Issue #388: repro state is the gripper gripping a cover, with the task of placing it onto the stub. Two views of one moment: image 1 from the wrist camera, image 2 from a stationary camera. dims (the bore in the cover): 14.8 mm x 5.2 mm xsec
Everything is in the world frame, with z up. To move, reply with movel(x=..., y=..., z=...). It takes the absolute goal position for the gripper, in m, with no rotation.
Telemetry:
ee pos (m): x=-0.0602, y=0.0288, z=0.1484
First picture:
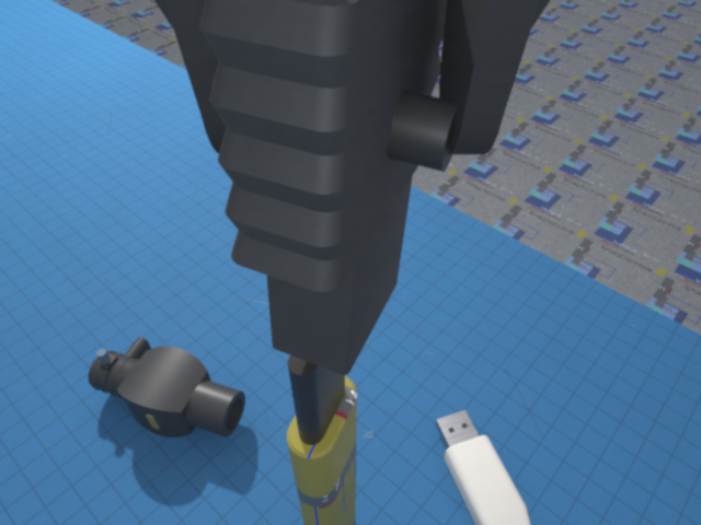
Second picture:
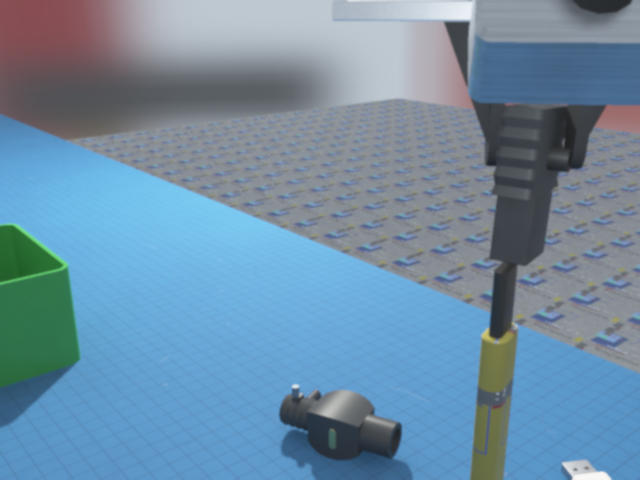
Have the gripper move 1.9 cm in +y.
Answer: movel(x=-0.0602, y=0.0478, z=0.1484)
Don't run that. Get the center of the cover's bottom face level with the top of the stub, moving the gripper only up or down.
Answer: movel(x=-0.0602, y=0.0288, z=0.1452)
